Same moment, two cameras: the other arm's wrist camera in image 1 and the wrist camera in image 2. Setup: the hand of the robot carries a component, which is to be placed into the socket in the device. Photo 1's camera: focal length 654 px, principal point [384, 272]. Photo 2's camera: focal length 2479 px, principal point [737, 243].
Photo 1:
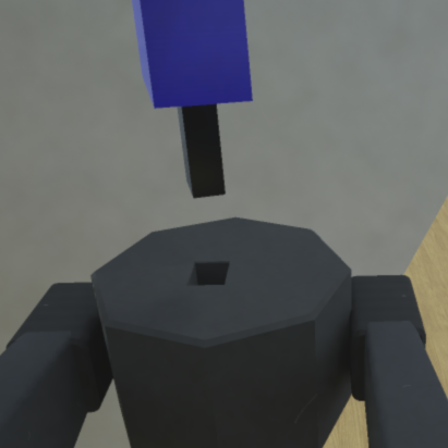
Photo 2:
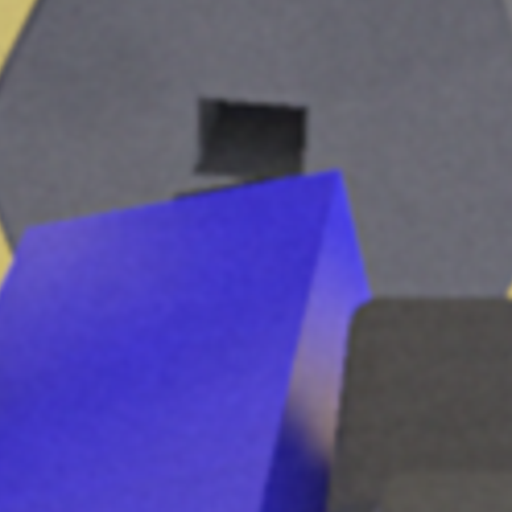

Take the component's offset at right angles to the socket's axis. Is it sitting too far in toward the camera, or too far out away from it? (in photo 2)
Too far out away from it
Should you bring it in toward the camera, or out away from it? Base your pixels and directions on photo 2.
In toward the camera
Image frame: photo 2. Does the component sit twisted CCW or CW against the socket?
It sits twisted 16.9° CCW.
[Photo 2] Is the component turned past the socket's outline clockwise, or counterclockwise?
counterclockwise
